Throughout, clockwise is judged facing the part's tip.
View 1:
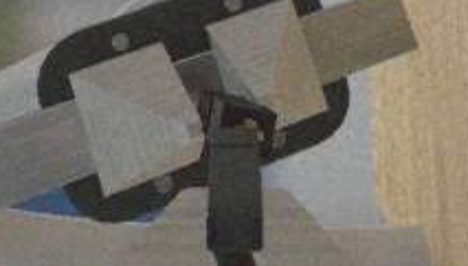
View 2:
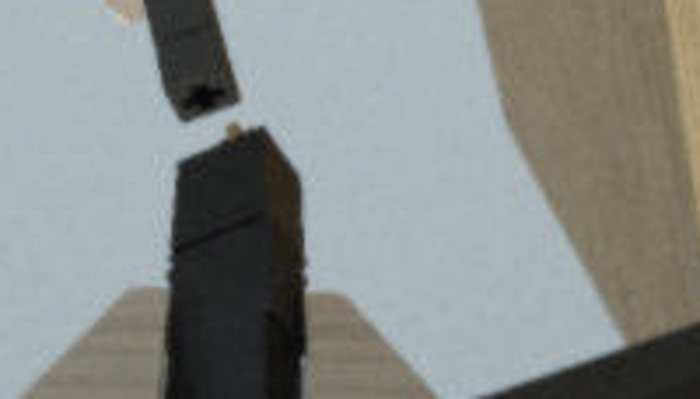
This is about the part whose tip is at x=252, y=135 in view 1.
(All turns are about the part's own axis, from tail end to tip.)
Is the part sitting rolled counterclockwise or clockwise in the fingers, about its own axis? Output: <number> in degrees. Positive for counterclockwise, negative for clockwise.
-30
